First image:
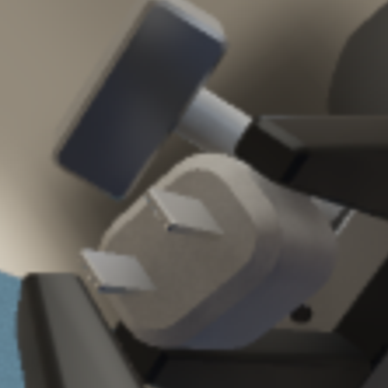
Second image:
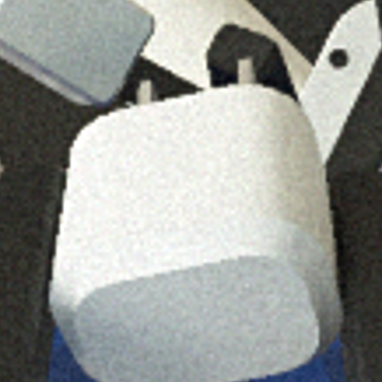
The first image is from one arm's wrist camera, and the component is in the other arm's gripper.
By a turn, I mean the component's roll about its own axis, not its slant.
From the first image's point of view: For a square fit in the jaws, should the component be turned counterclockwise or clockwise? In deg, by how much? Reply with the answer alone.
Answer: Counterclockwise, 17°
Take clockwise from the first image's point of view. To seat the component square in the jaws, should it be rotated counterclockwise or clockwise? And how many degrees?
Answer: Counterclockwise, 17°
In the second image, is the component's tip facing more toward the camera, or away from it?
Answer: Away
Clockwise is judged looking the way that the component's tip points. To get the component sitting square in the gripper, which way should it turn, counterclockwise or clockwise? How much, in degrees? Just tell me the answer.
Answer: Clockwise, 17°
